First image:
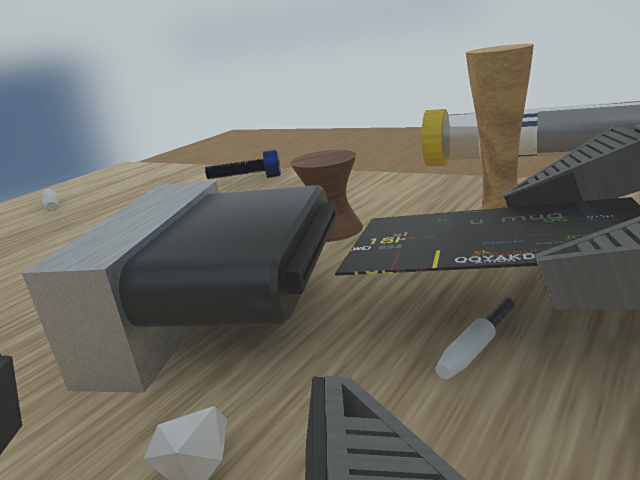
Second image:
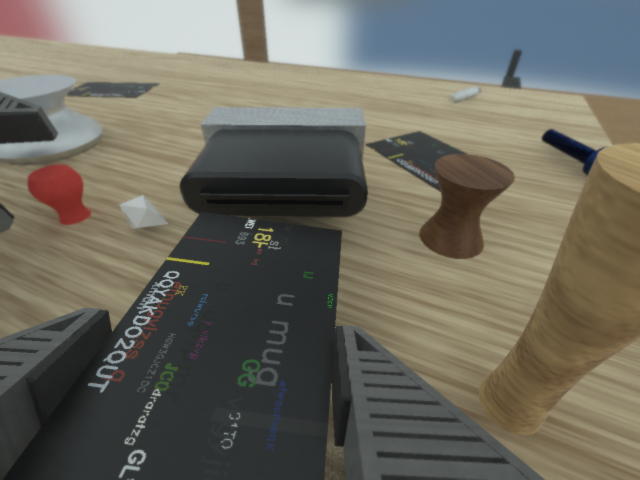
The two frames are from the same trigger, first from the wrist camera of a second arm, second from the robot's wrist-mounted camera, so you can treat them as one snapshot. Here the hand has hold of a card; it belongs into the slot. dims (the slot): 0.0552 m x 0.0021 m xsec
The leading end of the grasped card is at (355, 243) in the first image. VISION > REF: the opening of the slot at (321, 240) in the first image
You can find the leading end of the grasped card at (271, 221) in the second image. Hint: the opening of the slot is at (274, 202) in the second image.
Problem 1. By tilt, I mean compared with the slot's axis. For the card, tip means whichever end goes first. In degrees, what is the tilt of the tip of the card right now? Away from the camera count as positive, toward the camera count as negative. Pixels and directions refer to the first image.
+5°
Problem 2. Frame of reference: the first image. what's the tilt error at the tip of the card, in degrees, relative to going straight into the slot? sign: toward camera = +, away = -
-5°
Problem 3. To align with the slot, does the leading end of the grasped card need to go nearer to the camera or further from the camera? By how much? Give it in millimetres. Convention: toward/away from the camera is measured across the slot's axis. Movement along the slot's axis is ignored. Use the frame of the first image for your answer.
0.6 mm nearer
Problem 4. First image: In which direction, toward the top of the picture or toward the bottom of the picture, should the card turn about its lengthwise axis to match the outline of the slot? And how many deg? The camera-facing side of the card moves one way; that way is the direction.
5° down
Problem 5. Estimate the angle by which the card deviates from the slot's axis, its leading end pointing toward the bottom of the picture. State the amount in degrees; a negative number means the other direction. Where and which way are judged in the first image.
1
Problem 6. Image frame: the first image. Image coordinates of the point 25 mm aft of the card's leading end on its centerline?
(433, 237)
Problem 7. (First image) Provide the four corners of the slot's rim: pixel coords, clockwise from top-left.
(334, 209), (335, 214), (304, 281), (302, 275)
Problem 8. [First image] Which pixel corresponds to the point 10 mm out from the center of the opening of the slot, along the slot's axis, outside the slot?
(351, 239)
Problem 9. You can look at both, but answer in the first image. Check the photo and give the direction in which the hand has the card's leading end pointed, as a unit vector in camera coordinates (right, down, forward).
[-0.95, 0.07, 0.32]
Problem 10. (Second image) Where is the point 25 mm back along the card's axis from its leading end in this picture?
(254, 265)
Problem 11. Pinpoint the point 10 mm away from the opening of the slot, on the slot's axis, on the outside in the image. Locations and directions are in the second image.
(271, 216)
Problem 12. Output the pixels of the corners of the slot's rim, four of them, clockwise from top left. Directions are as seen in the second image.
(206, 199), (342, 200), (342, 204), (208, 203)
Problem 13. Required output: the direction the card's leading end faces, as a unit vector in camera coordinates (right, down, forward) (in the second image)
[0.10, -0.59, 0.80]
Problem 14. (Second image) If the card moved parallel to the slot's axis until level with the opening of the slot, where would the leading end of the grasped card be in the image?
(275, 205)
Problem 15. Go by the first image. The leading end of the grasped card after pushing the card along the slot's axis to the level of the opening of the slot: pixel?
(321, 244)
